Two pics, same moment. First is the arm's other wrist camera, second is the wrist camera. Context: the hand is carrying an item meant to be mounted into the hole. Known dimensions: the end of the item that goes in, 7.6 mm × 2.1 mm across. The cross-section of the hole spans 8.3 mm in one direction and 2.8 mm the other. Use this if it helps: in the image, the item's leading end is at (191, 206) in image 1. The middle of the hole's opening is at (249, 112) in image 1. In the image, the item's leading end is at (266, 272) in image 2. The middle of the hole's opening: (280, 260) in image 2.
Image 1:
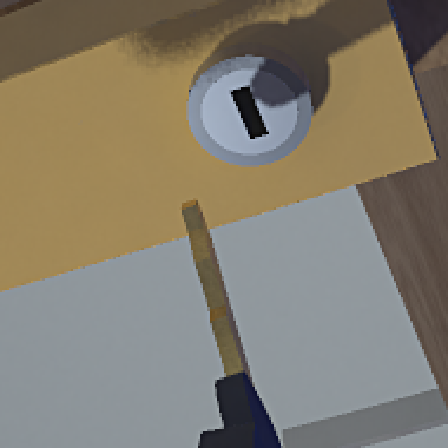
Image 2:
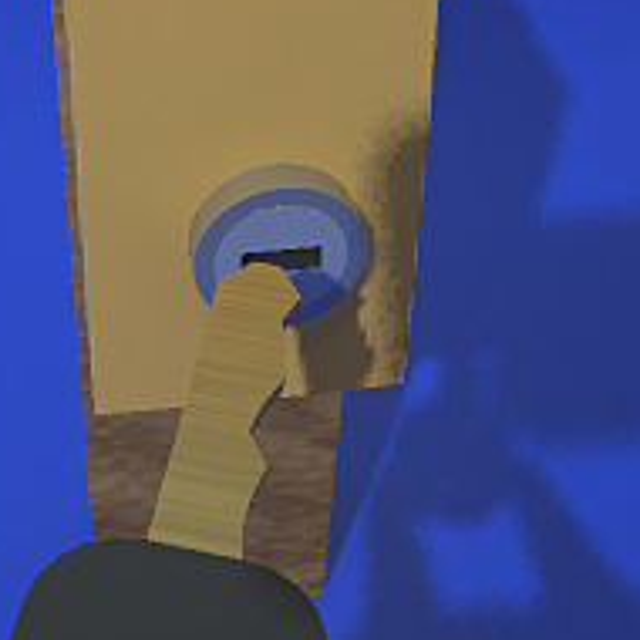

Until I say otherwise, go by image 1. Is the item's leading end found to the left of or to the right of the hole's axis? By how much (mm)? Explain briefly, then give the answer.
Tip at (191, 206), hole at (249, 112)
Gap along the axis ≈ 13.4 mm
Pushed straight in, it lands at (197, 155)
Its miss has a component of 48.5 px to the left
Scale that way ≈ 7.0 px/mm
Offset = 48.5 / 7.0 = 6.9 mm
=> Left, 6.9 mm
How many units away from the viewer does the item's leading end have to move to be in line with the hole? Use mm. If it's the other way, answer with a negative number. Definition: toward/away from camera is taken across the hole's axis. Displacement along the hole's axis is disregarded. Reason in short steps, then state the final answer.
Image 1: tip at (191, 206), hole at (249, 112)
Image 2: tip at (266, 272), hole at (280, 260)
Let g be the gap along the axis, d the offset away from image 1's camera, and s the offset to the right in image 1
s ≈ -6.9 mm
In image 1 it looks 12.7 mm out along the axis: 0.47 g + 0.88 d + 0.05 s = 12.7
In image 2 it looks 0.6 mm out along the axis: 0.63 g - 0.49 d + 0.6 s = 0.6
Solving: g = 13.5 mm, d = 7.6 mm
=> -7.6
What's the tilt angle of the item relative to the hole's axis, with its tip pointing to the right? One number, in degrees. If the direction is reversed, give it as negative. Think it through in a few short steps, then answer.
Tip at (191, 206)
30 mm back along its center line: (244, 397)
If it were straight, that would be at (174, 361)
The difference has a component of 72.5 px to the right
At about 9.04 px/mm, that's 72.5 / 9.04 = 8.0 mm
Its rear end leans asin(8.0 / 30) = 15° that way, so its tip points to the left
=> -15
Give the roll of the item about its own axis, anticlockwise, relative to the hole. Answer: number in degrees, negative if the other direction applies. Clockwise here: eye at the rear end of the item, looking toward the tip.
-5
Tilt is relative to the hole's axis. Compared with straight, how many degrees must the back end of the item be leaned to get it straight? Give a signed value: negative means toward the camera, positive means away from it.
-13°
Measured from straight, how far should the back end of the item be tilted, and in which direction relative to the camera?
13°, toward the camera
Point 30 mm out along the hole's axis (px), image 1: (245, 236)
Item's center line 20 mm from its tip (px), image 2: (222, 454)
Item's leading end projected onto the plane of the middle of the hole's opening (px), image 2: (243, 186)
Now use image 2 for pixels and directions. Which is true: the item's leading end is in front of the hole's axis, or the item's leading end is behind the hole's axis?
In front
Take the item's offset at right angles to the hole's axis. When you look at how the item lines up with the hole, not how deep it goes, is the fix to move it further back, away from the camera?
Yes
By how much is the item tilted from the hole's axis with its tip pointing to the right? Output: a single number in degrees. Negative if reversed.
20
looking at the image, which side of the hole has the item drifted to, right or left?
left
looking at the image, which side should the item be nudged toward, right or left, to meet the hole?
right
